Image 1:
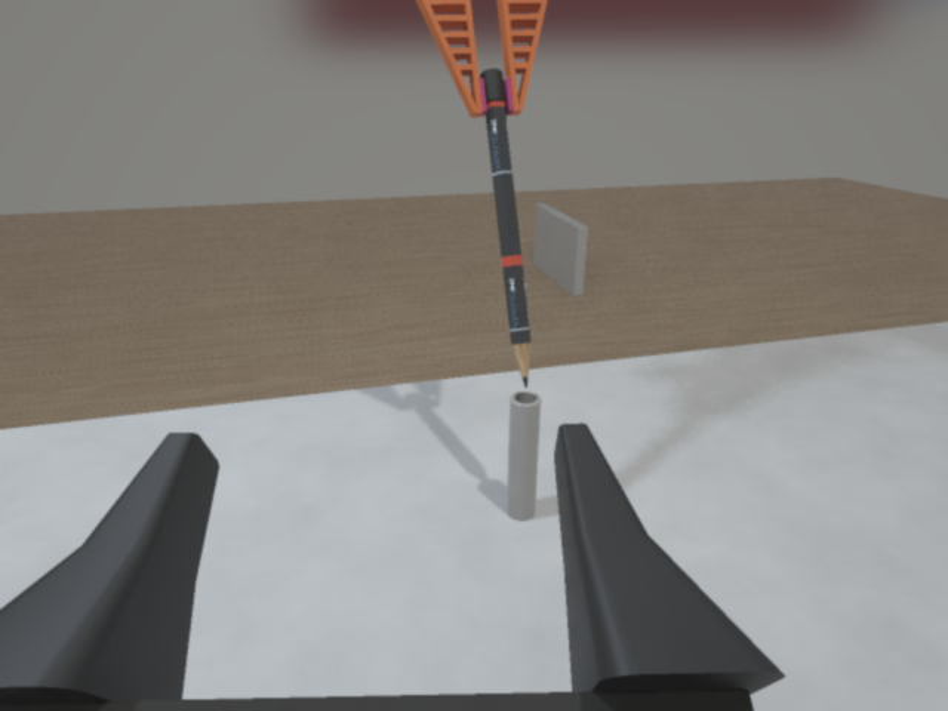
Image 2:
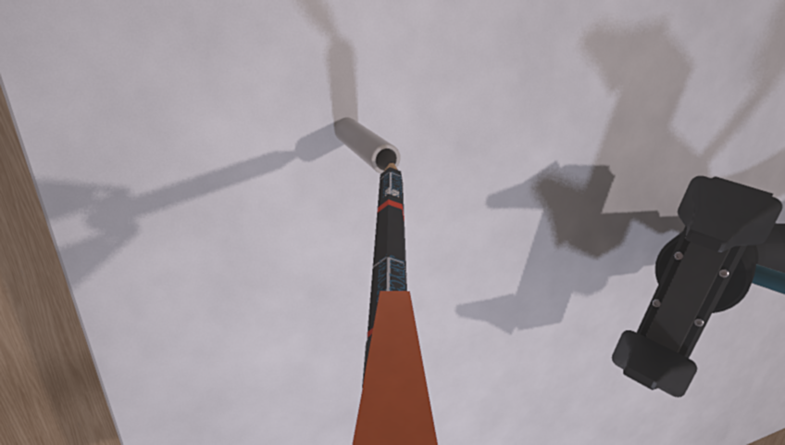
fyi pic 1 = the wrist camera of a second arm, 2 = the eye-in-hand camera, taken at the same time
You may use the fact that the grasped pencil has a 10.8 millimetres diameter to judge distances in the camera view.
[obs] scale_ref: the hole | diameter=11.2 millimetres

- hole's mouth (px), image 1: (525, 398)
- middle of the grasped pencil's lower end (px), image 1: (526, 387)
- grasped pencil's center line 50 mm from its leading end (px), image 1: (514, 284)
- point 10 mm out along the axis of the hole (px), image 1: (526, 379)
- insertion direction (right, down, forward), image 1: [0.00, 0.91, 0.41]
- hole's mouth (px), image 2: (386, 159)
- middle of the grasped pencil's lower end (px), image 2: (391, 162)
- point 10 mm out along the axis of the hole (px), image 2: (393, 165)
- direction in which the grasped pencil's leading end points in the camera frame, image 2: [0.00, -0.44, 0.90]
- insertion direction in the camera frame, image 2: [-0.36, -0.38, 0.85]
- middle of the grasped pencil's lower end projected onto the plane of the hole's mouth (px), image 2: (387, 159)
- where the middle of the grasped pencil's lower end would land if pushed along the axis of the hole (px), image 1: (525, 398)
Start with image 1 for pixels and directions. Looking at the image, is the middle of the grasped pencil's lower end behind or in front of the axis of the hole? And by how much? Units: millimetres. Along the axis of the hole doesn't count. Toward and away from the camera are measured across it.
in front, 0.6 mm
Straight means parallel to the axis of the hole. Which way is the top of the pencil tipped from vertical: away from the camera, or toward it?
away
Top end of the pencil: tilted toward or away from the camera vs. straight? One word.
away
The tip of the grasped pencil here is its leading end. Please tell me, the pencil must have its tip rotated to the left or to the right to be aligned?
To the left.
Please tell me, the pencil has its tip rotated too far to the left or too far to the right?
Too far to the right.
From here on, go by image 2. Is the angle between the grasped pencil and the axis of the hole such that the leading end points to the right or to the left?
right
